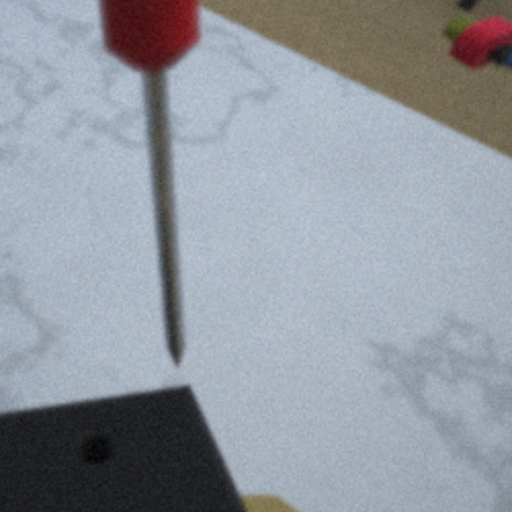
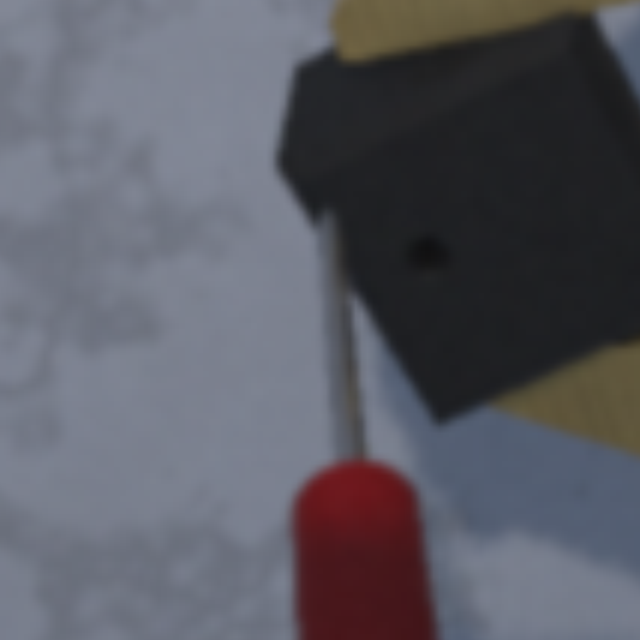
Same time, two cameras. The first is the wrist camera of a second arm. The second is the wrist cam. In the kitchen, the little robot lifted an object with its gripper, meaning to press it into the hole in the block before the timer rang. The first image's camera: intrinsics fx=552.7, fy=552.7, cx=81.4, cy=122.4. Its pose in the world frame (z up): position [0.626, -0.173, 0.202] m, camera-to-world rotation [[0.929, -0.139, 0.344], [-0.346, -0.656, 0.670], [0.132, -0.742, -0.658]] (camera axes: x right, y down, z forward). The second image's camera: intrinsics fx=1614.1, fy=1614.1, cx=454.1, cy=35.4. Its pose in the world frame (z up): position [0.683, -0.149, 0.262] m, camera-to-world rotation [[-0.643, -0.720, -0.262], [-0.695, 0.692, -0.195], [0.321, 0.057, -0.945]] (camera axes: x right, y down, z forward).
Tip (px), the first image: (177, 366)
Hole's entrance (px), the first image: (95, 447)
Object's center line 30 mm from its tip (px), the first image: (153, 68)
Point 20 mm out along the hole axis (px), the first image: (94, 256)
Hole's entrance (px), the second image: (428, 256)
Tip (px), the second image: (328, 209)
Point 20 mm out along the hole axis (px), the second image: (430, 400)
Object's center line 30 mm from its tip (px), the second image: (353, 486)
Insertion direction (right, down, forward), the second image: [-0.02, -0.32, 0.95]
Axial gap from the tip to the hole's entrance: 4.4 mm
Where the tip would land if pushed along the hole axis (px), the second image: (331, 184)
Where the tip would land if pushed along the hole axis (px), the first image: (175, 402)
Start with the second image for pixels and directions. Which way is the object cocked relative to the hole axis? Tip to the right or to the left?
Left
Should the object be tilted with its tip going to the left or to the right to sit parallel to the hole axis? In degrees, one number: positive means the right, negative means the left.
+6
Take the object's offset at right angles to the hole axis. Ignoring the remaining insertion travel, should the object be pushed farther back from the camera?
Yes.
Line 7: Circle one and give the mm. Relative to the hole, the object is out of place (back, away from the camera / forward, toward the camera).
Forward, toward the camera, 5.6 mm
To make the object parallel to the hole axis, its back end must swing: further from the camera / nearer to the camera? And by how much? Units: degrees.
Nearer, 5°
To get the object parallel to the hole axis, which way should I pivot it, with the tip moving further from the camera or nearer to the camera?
Further
